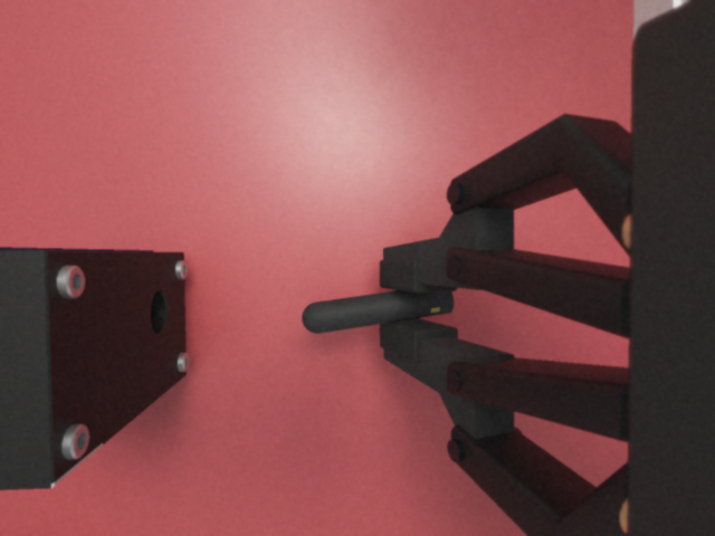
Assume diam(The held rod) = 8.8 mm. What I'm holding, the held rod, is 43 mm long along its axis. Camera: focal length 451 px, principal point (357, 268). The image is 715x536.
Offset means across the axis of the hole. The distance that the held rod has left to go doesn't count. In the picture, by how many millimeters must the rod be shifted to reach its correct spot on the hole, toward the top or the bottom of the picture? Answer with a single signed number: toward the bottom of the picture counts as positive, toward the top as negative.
-2.8 mm
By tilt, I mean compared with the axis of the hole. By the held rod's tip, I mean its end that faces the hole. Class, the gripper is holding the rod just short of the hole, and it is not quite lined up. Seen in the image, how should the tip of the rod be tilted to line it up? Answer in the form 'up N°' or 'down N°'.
up 7°
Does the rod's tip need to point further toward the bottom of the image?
No
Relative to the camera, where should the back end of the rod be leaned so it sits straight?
Toward the camera
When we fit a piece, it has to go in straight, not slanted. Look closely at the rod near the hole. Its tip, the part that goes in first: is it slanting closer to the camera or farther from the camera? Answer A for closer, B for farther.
A
